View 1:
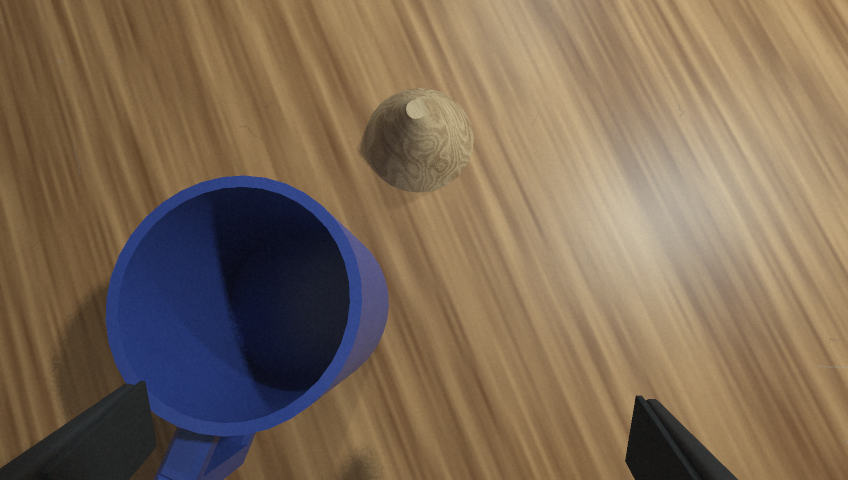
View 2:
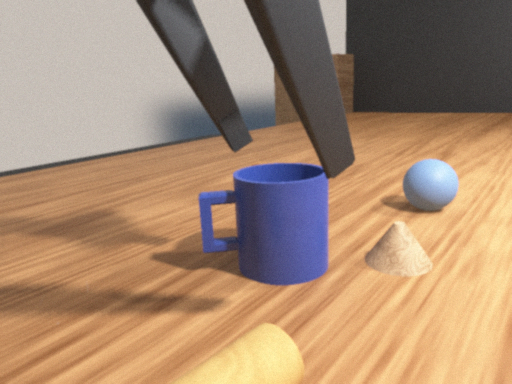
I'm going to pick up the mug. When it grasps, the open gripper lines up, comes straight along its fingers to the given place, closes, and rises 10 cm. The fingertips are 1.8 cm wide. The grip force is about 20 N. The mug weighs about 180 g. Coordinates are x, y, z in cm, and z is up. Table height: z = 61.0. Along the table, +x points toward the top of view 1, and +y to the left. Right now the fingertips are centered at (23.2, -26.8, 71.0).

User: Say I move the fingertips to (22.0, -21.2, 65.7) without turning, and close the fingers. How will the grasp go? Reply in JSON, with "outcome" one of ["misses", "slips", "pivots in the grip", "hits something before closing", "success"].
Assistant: {"outcome": "success"}
